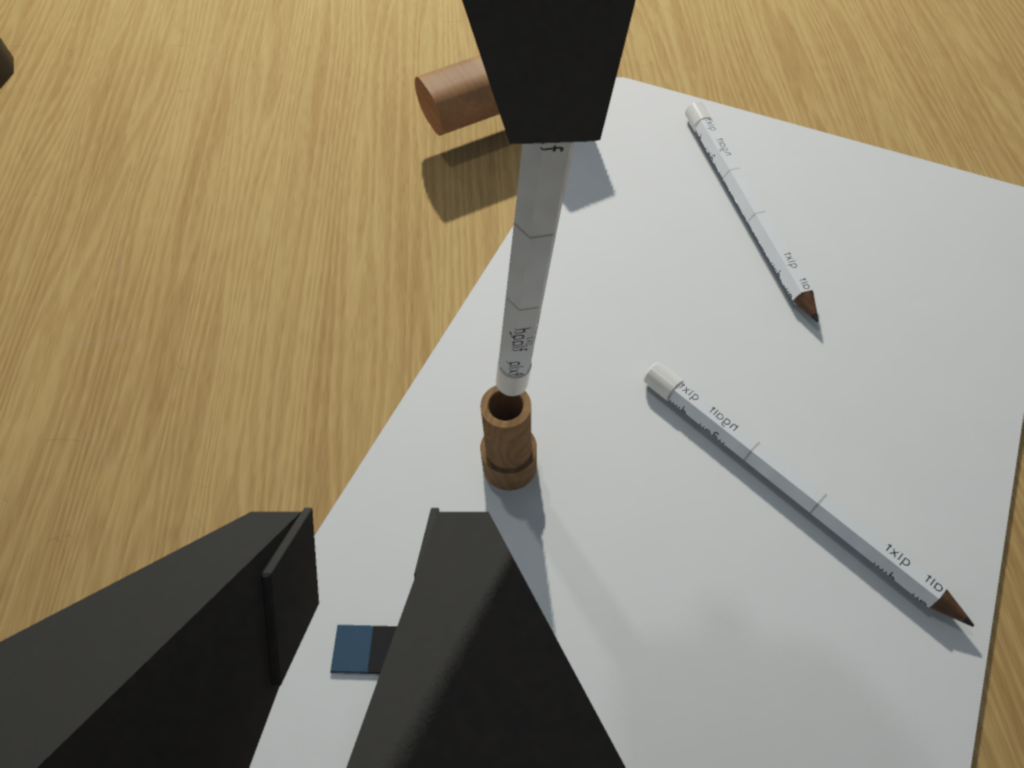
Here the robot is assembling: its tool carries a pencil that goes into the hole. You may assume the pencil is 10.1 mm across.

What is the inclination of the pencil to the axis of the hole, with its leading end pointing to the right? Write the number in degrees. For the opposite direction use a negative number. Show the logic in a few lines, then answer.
Leading end at (511, 382)
50 mm back along its center line: (525, 294)
If it were straight, that would be at (506, 278)
The difference has a component of 17.6 px to the right
At about 4.0 px/mm, that's 17.6 / 4.0 = 4.4 mm
Its rear end leans asin(4.4 / 50) = 5° that way, so its leading end points to the left
=> -5

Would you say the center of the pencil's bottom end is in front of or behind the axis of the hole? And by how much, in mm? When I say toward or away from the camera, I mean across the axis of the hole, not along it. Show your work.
Leading end at (511, 382), hole at (505, 405)
Gap along the axis ≈ 17.2 mm
Pushed straight in, it lands at (513, 409)
Its miss has a component of 5.2 px toward the viewer
Scale that way ≈ 2.64 px/mm
Offset = 5.2 / 2.64 = 2.0 mm
=> in front, 2.0 mm

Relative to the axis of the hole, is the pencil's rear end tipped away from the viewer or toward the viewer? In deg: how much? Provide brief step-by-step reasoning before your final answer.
If it were straight, the pencil would be seen about 32° from end-on
It's seen about 26° from end-on
Its rear end leans 32 - 26 = 6° toward the viewer, so its leading end points away from the viewer
=> toward, 6°

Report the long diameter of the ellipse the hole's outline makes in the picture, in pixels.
35 px

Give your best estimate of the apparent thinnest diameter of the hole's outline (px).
30 px

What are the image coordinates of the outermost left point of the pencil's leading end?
(498, 382)

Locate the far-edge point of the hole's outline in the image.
(504, 390)

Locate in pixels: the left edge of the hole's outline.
(488, 406)

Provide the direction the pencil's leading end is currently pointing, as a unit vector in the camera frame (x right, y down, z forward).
[-0.07, 0.43, 0.90]

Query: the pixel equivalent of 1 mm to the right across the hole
3.0

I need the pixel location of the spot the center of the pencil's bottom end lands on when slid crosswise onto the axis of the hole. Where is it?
(503, 377)
